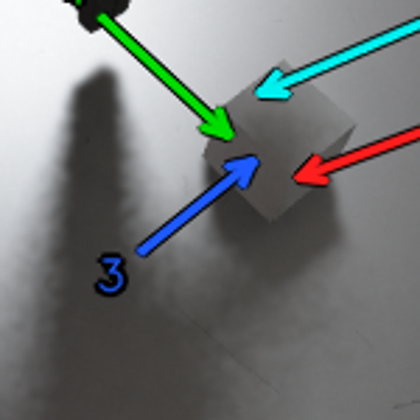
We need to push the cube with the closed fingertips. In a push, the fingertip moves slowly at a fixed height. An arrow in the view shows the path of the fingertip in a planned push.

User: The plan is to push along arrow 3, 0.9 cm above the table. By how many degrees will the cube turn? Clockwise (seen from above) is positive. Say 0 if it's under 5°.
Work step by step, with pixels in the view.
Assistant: The push goes from [141, 251] to [252, 161].
In the view, it goes mostly right.
The center of mass is at [277, 140]. Projected to the push's height, it's at [275, 144].
The push's line passes through the center of mass.
Pushing right, through the center of mass, slides it with almost no turn.
Answer: 0
